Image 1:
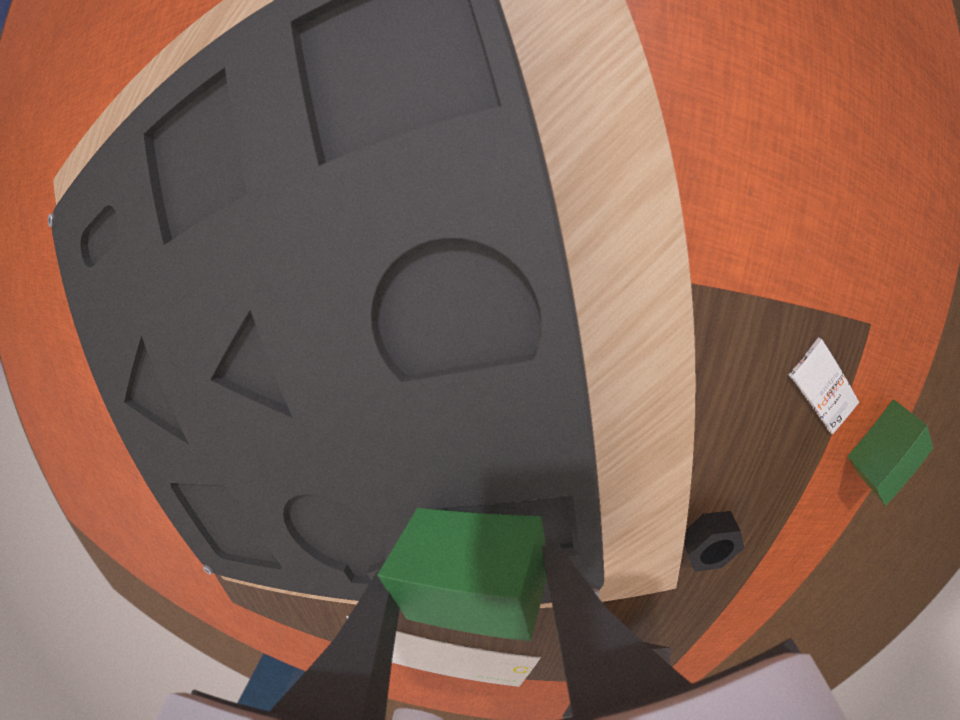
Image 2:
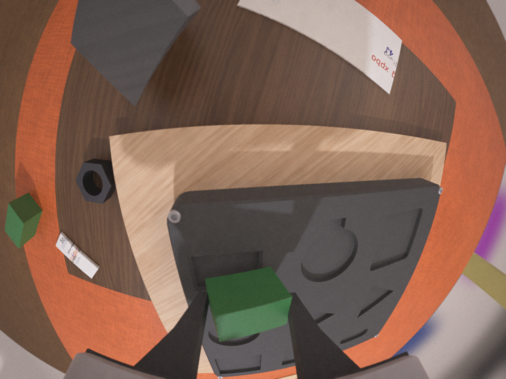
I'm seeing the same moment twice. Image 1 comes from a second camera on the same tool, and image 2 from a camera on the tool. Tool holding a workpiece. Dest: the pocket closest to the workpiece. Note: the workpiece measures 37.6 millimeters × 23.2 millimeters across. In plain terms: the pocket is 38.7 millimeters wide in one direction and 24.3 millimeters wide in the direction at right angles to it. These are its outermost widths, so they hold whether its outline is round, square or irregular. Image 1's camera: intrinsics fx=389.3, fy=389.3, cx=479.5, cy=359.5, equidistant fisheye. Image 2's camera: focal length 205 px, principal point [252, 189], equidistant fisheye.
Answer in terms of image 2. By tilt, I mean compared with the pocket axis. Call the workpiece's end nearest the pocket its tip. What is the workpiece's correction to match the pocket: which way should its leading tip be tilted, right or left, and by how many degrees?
Right, 10 degrees

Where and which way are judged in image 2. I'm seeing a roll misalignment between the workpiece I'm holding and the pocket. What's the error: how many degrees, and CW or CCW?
2° CW

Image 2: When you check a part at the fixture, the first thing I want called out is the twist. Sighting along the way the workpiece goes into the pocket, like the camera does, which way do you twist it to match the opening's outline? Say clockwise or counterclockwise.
counterclockwise

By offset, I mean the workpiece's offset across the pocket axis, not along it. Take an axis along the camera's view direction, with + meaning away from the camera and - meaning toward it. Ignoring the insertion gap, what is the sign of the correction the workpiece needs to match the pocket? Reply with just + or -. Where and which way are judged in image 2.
-

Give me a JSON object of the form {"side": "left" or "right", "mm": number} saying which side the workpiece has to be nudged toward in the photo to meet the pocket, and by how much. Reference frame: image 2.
{"side": "left", "mm": 6}

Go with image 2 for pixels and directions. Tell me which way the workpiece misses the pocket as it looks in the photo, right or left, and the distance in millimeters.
Right, 6 millimeters

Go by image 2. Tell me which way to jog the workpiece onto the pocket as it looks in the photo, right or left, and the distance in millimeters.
Left, 6 millimeters
